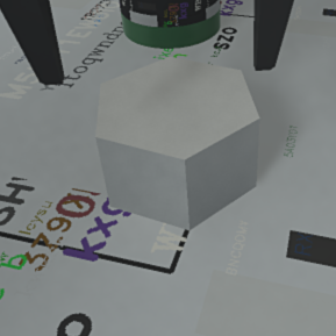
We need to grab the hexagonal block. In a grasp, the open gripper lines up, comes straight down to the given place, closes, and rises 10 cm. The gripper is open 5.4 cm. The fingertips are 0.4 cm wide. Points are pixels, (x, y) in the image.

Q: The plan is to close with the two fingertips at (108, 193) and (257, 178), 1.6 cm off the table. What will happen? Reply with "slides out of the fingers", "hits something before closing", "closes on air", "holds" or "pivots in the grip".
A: slides out of the fingers
